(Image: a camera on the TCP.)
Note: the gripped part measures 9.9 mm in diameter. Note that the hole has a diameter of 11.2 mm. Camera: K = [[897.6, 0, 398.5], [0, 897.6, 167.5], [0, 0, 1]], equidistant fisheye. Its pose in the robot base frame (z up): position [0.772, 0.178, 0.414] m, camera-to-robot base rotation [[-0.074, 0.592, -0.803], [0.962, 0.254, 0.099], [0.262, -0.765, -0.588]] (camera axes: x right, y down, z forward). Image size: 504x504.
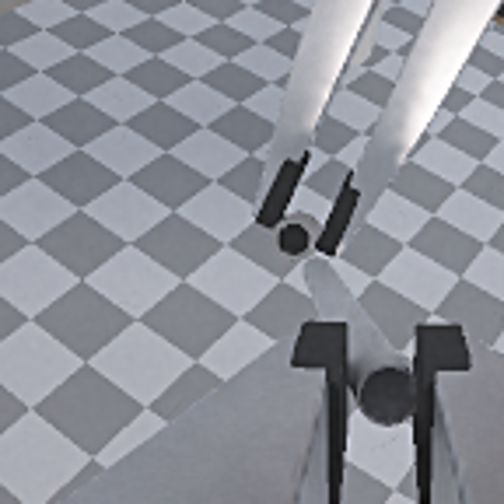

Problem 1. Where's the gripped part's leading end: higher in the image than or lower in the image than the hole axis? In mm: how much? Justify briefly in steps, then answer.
Tip at (317, 271), hole at (293, 239)
Gap along the axis ≈ 17.7 mm
Pushed straight in, it lands at (318, 268)
Its miss has a component of 28.5 px toward the bottom of the picture
Scale that way ≈ 2.87 px/mm
Offset = 28.5 / 2.87 = 9.9 mm
So: 9.9 mm lower
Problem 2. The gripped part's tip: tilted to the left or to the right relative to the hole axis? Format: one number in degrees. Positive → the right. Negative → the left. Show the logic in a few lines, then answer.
Tip at (317, 271)
50 mm back along its center line: (329, 292)
If it were straight, that would be at (313, 282)
The difference has a component of 15.8 px to the right
At about 3.66 px/mm, that's 15.8 / 3.66 = 4.3 mm
Its tail end leans asin(4.3 / 50) = 5° that way, so its tip points to the left
So: -5
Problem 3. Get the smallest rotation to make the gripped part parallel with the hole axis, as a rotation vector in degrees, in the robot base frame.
[4, -2, -4]
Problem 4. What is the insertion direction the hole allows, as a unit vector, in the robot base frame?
[-0.76, 0.04, -0.64]
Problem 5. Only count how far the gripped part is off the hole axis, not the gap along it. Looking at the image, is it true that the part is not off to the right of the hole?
No
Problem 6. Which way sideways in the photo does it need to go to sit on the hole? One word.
left
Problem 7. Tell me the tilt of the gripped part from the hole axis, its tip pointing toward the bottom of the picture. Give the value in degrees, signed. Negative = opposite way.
-3
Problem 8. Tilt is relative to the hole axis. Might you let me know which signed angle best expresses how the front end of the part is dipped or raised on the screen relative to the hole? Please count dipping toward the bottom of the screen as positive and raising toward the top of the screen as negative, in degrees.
-3°
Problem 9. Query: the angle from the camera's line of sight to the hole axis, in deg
3
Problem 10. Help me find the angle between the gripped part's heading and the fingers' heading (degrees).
10
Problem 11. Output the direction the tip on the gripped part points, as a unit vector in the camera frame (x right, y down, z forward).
[-0.16, 0.00, 0.99]
